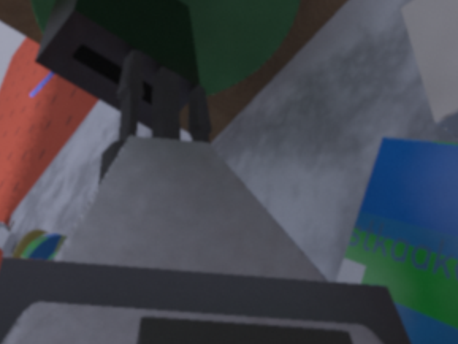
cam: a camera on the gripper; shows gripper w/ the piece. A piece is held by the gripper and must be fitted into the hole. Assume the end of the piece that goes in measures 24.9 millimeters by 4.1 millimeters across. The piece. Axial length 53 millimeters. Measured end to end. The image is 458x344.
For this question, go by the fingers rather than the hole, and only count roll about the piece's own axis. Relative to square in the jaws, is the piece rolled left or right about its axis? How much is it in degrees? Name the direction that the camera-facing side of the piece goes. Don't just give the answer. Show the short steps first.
Across its leading end, its midline runs from [128, 54] to [200, 93]
Square in the fingers, that would run from [121, 69] to [209, 78]
So it's rolled about 29° right
Answer: 29° right
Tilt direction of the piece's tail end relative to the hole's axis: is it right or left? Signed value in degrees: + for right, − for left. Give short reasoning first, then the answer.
Leading end at [165, 74]
10 mm back along its center line: [165, 103]
If it were straight, that would be at [166, 98]
The difference has a component of 0.7 px left
At about 4.25 px/mm, that's 0.7 / 4.25 = 0.2 mm
Its tail end leans asin(0.2 / 10) = 1° that way, so its leading end points right
Answer: -1
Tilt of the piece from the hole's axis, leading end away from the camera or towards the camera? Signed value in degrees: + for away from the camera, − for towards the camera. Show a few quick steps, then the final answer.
If it were straight, the piece would be seen about 34° from end-on
It's seen about 43° from end-on
Its tail end leans 43 - 34 = 9° away from the camera, so its leading end points towards the camera
Answer: -9
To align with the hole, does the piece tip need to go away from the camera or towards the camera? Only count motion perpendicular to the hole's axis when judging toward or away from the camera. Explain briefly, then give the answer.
Leading end at [165, 74], hole at [118, 75]
Gap along the axis ≈ 1.3 mm
Pushed straight in, it lands at [165, 71]
Its miss has a component of 5.0 px towards the camera
Scale that way ≈ 3.35 px/mm
Offset = 5.0 / 3.35 = 1.5 mm
Answer: away
